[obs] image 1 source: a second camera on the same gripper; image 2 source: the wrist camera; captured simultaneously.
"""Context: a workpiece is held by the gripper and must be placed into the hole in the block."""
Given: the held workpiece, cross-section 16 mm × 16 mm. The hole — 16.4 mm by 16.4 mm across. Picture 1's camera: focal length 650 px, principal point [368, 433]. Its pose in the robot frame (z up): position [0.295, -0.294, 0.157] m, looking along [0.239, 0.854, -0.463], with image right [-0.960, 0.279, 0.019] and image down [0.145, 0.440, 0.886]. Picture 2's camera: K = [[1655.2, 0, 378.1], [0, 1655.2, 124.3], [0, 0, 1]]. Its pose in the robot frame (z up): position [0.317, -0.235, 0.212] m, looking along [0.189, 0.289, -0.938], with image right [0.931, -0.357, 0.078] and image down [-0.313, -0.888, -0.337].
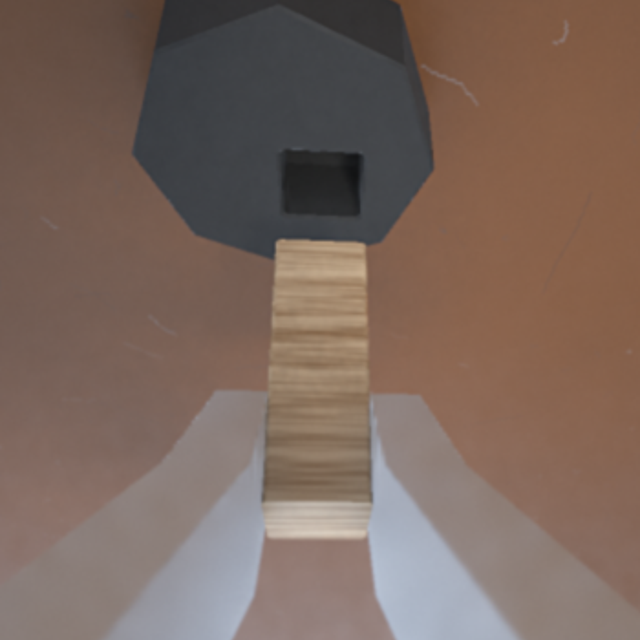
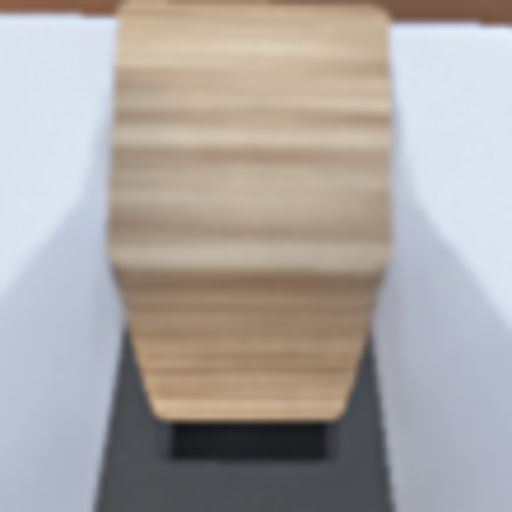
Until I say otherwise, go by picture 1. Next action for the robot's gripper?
It's lined up and straight, so push it straight in.
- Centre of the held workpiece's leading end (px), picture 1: [320, 272]
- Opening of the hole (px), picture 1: [322, 187]
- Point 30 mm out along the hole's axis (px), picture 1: [319, 304]
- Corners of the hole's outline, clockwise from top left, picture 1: [279, 151], [365, 155], [359, 219], [283, 216]
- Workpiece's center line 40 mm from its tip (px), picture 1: [317, 465]
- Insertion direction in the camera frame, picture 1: [-0.02, -0.89, 0.46]
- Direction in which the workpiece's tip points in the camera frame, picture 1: [-0.02, -0.89, 0.46]
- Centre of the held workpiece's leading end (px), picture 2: [250, 324]
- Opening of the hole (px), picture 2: [250, 376]
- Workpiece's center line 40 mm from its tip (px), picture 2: [251, 182]
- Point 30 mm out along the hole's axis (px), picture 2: [251, 304]
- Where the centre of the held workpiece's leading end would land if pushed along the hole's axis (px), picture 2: [249, 375]
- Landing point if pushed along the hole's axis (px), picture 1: [322, 187]
